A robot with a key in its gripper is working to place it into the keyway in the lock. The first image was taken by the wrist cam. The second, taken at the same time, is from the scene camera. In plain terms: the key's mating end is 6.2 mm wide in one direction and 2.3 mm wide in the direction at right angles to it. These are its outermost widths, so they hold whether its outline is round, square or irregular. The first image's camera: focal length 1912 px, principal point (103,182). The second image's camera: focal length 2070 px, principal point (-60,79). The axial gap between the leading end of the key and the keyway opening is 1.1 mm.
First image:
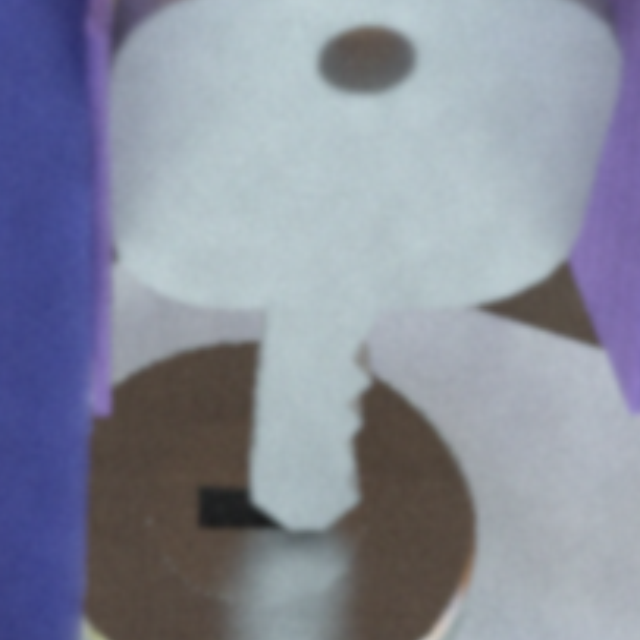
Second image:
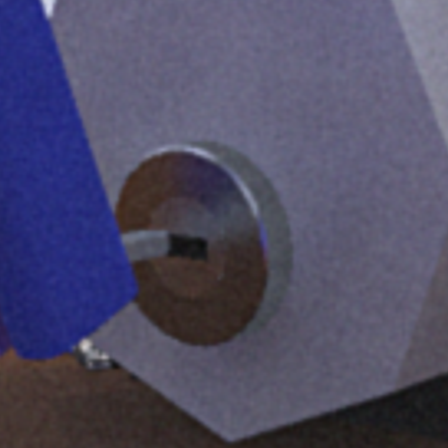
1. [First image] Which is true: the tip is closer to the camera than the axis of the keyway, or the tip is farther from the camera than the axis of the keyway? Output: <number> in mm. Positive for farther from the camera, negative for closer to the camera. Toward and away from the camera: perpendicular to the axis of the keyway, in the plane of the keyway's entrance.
-0.6

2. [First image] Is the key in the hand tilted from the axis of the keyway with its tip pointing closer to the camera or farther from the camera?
farther

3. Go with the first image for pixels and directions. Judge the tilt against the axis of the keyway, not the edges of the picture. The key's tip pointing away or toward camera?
away

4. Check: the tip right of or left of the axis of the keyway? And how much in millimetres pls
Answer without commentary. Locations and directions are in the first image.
right, 2.6 mm

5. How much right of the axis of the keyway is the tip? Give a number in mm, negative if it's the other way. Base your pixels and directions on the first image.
+2.6

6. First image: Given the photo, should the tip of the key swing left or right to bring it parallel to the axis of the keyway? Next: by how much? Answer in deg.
right, 1°

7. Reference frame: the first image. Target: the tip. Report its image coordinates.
(305,510)

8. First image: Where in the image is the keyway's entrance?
(257,508)

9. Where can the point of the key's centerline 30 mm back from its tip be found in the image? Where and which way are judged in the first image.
(349,148)

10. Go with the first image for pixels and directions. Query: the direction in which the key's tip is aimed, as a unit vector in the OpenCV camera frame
[0.02, 0.65, 0.76]

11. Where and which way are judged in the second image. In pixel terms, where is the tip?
(163,239)

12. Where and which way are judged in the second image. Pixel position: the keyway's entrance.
(185,247)

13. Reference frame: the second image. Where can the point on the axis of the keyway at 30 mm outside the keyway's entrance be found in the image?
(8,292)

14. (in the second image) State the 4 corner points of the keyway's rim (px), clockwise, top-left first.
(164,233), (207,238), (207,261), (165,255)

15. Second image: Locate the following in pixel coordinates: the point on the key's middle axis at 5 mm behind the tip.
(135,245)

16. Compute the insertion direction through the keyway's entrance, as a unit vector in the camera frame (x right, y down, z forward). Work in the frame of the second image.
[0.73, -0.11, 0.67]

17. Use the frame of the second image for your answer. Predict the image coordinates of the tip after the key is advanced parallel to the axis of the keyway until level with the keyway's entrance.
(169,238)

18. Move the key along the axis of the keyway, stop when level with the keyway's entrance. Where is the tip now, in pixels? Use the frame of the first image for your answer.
(304,521)

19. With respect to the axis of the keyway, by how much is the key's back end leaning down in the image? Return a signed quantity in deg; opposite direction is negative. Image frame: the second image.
-2
